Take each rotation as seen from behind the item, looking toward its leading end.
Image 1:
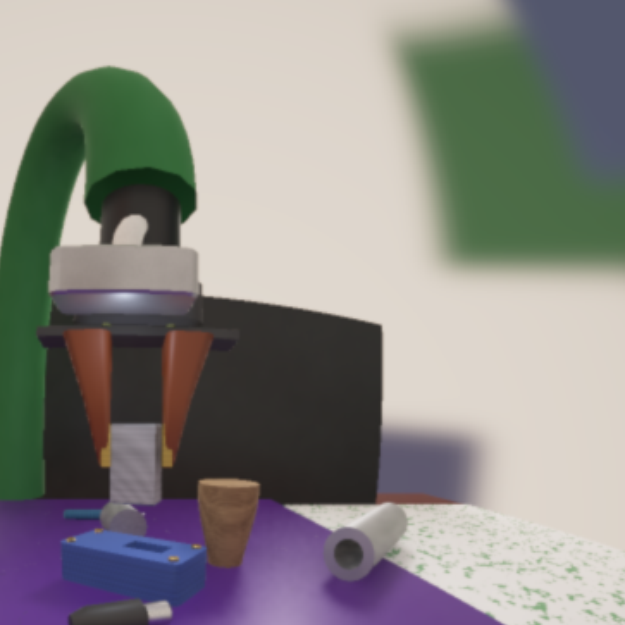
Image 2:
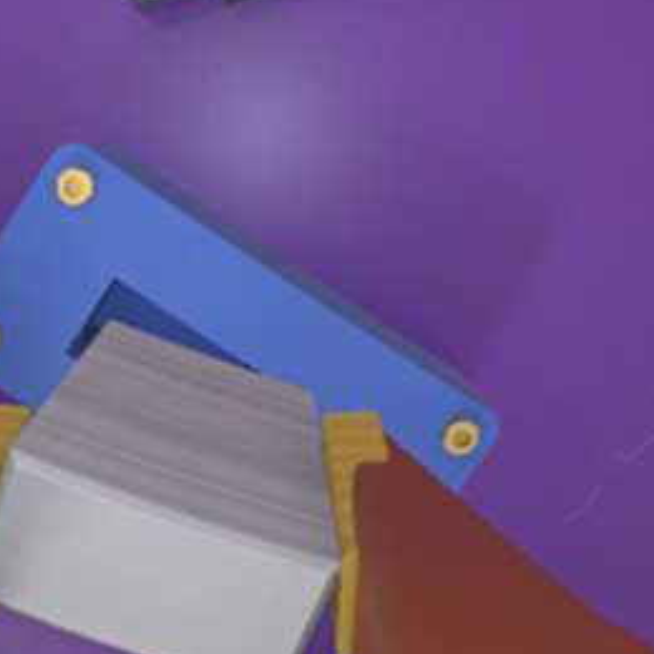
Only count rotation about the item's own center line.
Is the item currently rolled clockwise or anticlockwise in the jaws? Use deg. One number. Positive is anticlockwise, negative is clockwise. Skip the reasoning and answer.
-20
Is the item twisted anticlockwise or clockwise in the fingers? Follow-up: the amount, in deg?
clockwise, 20 degrees
